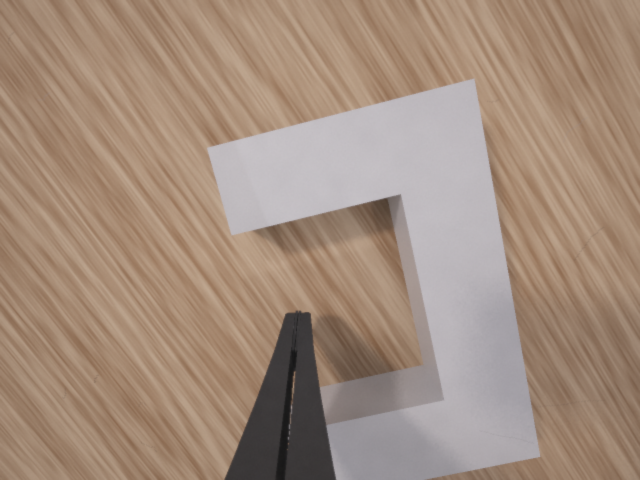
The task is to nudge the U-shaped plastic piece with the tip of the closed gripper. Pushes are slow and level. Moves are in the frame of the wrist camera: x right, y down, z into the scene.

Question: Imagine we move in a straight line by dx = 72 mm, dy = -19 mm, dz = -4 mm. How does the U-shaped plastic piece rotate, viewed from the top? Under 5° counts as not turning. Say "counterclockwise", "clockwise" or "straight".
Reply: straight
